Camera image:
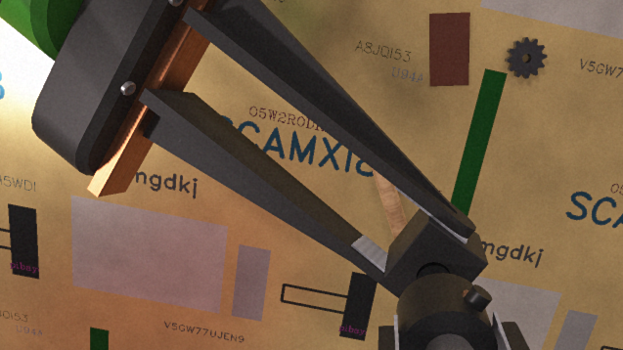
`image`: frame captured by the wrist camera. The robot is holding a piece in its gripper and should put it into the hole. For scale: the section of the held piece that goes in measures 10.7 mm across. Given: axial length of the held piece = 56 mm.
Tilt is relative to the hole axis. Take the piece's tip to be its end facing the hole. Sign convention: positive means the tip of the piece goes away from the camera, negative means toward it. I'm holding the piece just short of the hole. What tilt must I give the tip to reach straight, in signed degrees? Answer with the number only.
4

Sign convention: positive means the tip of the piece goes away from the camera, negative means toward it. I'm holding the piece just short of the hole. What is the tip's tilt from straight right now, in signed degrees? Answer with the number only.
-4

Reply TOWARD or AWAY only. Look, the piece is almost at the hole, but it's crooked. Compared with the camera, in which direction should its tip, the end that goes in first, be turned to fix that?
AWAY

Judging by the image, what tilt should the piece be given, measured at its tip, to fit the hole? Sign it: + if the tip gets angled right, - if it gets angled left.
4°
